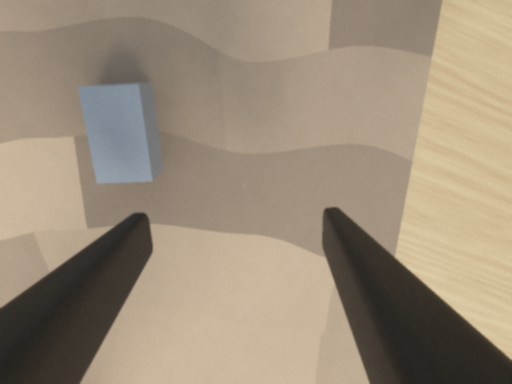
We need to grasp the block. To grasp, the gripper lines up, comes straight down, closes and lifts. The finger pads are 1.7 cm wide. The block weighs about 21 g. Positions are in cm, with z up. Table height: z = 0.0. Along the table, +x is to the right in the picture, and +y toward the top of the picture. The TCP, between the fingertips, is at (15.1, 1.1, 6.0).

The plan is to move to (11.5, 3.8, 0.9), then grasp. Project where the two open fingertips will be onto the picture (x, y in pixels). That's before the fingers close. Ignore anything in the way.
(101, 135) and (232, 131)

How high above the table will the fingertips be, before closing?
0.9 cm

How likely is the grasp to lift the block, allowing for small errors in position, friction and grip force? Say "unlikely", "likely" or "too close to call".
too close to call

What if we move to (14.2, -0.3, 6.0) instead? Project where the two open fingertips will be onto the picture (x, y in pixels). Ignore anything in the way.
(131, 265) and (296, 261)

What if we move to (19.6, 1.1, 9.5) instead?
(278, 289) and (509, 284)

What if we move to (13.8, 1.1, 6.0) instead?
(115, 232) and (286, 228)

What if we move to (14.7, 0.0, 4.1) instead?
(156, 238) and (303, 234)

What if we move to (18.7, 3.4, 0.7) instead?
(250, 142) and (380, 138)
